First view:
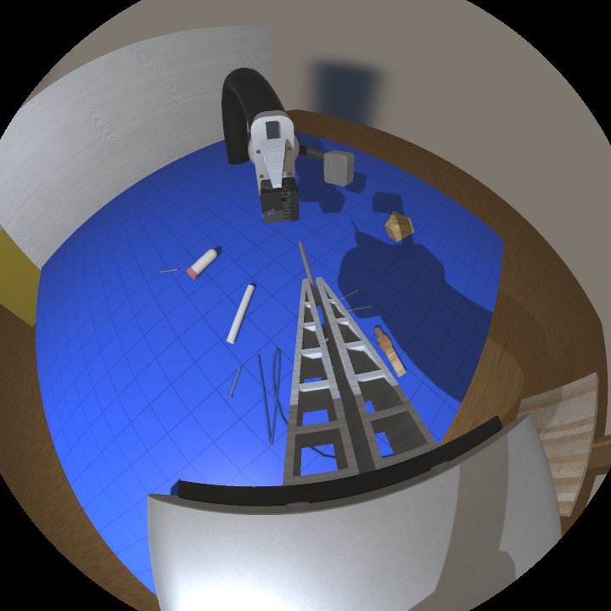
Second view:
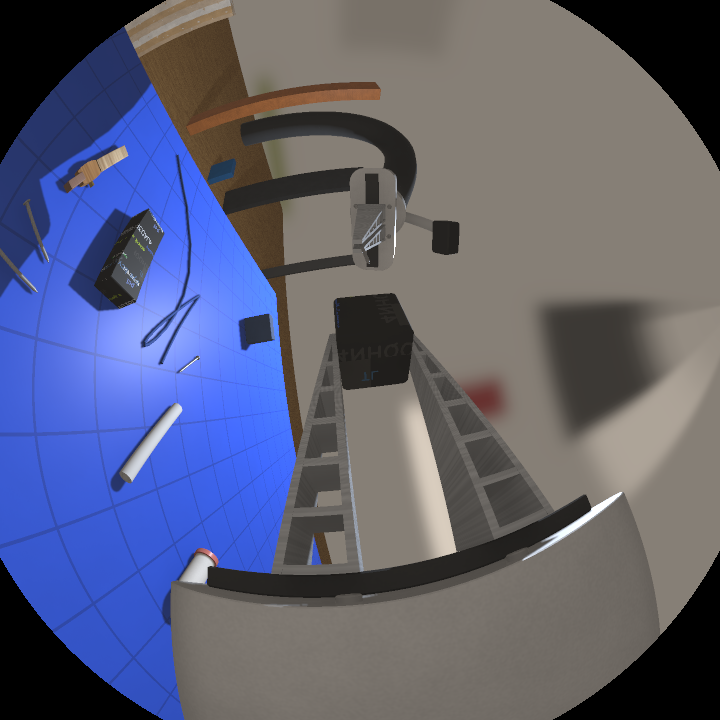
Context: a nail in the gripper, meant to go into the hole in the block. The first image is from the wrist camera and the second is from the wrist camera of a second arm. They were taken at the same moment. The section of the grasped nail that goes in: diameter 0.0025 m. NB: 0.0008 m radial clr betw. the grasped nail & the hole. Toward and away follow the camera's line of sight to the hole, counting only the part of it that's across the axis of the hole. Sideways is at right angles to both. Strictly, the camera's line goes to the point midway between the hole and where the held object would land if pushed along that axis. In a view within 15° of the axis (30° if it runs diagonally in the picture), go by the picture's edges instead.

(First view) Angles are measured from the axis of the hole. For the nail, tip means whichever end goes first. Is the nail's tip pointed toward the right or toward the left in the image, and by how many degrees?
Toward the left, 4°
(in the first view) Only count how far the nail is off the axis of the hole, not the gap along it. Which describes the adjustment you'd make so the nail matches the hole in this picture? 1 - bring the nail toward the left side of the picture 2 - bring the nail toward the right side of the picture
1
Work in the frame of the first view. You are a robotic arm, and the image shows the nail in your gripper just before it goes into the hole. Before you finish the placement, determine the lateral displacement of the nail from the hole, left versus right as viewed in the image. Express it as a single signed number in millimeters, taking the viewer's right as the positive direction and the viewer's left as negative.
+5.5 mm
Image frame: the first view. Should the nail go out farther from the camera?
Yes
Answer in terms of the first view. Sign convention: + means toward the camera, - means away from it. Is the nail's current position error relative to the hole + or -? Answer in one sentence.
The error is +.
